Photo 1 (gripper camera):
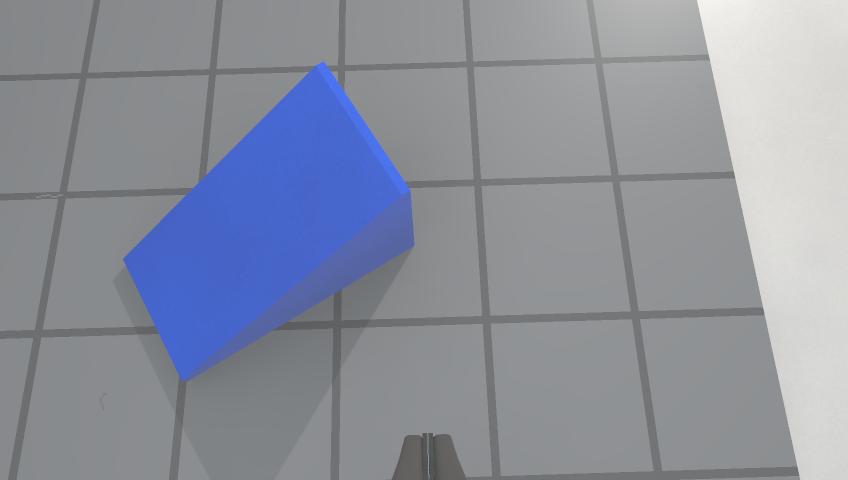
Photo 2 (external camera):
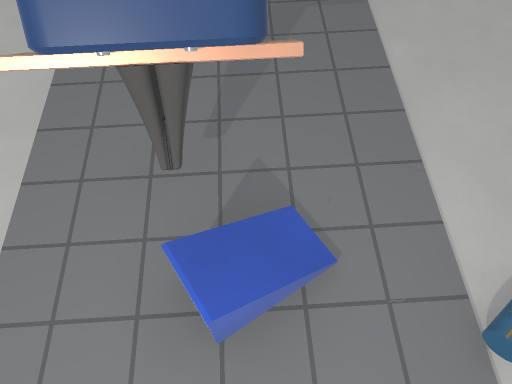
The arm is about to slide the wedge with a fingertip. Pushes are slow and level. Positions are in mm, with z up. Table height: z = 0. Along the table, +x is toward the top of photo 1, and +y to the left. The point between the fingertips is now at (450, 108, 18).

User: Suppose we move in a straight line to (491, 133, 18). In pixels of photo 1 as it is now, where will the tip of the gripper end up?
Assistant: (314, 254)

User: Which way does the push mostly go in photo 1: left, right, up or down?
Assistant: up

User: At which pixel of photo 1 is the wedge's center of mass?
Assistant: (292, 219)

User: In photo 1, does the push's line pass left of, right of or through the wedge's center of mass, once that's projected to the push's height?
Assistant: Through it

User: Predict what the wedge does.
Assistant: It slides along with almost no turn.

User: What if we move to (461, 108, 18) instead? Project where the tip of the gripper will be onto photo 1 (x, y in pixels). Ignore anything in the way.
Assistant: (427, 394)

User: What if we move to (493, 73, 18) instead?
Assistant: (584, 245)
